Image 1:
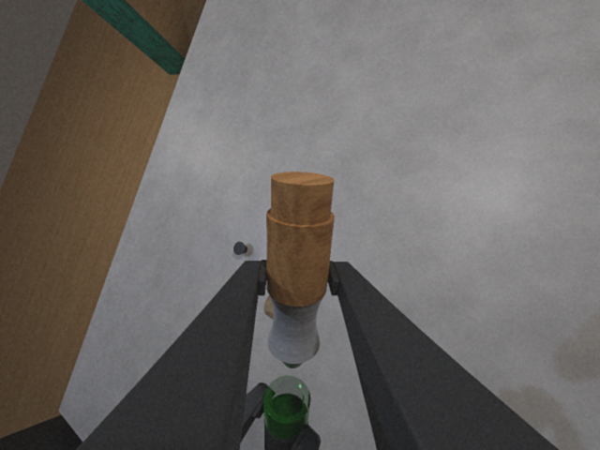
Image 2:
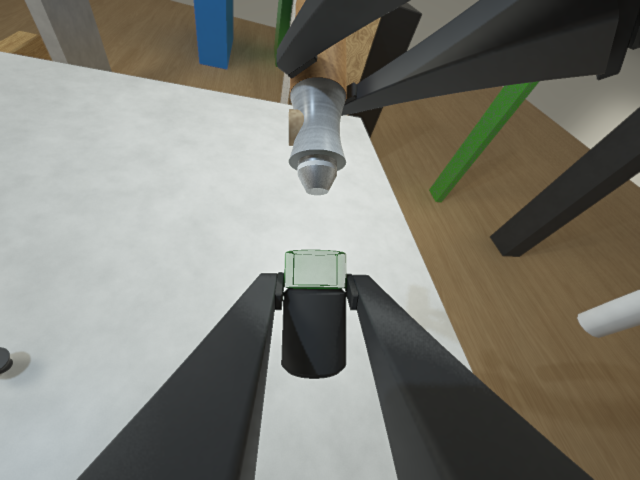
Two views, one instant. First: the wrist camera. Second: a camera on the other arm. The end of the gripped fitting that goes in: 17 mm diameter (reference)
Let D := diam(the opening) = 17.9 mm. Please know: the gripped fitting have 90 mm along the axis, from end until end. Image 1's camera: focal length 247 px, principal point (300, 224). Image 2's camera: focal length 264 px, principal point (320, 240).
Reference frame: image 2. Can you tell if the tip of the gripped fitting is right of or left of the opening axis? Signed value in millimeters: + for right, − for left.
0.2

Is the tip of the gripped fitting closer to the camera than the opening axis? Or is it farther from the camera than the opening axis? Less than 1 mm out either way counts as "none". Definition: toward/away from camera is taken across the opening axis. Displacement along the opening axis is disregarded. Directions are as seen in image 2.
Farther

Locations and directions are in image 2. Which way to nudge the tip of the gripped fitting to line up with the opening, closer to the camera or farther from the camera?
Closer
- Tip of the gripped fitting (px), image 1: (292, 359)
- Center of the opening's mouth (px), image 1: (287, 397)
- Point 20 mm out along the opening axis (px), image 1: (288, 370)
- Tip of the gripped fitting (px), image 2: (317, 191)
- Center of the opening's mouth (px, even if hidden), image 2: (315, 252)
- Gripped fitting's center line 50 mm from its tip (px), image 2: (318, 85)
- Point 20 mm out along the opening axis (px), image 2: (316, 204)
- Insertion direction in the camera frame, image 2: [-0.01, 0.99, -0.14]
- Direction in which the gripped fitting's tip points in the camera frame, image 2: [-0.01, 0.99, -0.15]
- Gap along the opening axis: 26.3 mm
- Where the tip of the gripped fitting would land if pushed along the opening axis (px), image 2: (316, 253)
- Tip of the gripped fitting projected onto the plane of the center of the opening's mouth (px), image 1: (290, 394)
